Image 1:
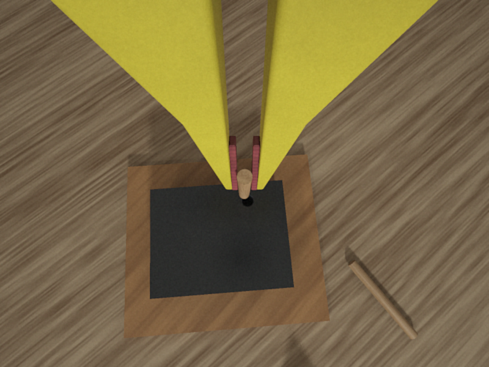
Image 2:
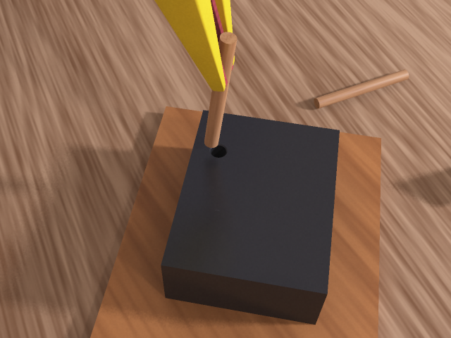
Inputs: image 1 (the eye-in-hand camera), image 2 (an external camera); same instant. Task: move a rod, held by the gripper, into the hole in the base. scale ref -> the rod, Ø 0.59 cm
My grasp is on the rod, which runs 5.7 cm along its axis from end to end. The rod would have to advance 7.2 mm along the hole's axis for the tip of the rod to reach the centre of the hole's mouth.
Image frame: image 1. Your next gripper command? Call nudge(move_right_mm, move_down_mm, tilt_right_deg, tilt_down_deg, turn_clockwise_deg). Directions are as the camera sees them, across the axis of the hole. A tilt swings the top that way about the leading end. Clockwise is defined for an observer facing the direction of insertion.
nudge(2.1, 2.6, 0, -6, 0)

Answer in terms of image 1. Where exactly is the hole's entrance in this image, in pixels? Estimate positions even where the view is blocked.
(247, 200)

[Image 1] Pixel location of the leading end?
(244, 193)

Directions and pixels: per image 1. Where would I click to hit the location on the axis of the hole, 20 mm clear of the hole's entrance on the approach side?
(248, 193)

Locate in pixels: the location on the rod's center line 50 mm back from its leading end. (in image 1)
(244, 179)

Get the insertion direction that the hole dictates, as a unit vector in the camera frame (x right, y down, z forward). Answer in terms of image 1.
[-0.01, 0.24, 0.97]

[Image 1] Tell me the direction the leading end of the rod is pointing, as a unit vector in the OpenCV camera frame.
[0.00, 0.14, 0.99]

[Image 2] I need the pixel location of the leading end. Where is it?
(211, 142)

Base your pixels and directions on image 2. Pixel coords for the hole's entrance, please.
(218, 150)

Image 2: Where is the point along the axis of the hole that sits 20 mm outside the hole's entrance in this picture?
(219, 119)

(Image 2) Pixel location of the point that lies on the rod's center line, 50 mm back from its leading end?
(225, 53)

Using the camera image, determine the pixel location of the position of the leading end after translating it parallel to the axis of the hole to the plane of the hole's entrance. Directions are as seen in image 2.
(211, 153)

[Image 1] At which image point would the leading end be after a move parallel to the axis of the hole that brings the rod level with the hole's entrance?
(244, 196)

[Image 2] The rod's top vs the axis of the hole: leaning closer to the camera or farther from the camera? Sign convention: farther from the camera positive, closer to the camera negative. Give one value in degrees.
-1

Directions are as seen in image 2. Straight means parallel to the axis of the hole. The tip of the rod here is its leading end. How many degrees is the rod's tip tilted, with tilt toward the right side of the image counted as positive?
-5°
